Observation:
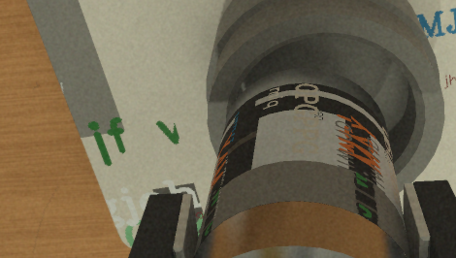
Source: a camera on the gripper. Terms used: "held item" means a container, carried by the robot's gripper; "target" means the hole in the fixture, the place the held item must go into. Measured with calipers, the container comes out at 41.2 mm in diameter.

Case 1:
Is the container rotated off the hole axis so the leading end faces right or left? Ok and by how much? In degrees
right, 3°

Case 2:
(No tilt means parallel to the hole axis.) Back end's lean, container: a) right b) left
b

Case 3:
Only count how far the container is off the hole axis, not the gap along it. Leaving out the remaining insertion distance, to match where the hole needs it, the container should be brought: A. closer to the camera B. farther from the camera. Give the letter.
B
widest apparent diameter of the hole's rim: 184 px
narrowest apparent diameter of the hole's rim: 155 px

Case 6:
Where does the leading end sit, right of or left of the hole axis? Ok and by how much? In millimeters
left, 5.3 mm

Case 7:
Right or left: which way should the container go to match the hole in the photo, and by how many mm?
Right, 5.3 mm
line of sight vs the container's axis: 34°
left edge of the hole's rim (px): (234, 128)
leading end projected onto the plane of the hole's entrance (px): (304, 118)
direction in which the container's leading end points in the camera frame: [0.09, -0.41, 0.91]
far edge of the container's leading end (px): (310, 193)
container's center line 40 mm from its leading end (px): (301, 250)
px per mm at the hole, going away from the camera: 3.2
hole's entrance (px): (324, 122)
